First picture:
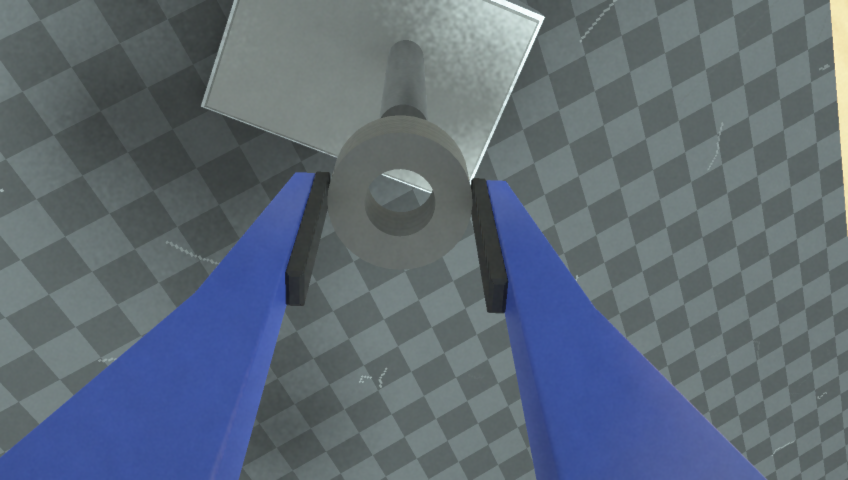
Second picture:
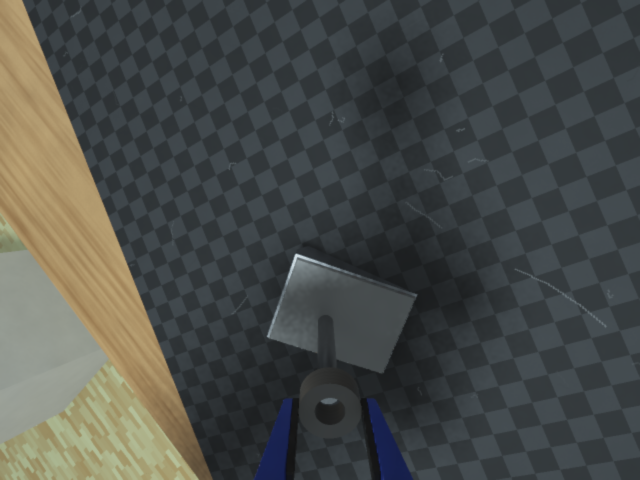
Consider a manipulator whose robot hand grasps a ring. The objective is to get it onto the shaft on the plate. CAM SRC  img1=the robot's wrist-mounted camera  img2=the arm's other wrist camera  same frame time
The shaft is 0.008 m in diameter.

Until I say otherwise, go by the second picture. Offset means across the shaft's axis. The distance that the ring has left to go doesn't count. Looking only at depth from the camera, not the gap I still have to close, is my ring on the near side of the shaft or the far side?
It's on the near side.
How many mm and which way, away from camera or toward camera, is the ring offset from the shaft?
6 mm toward the camera.
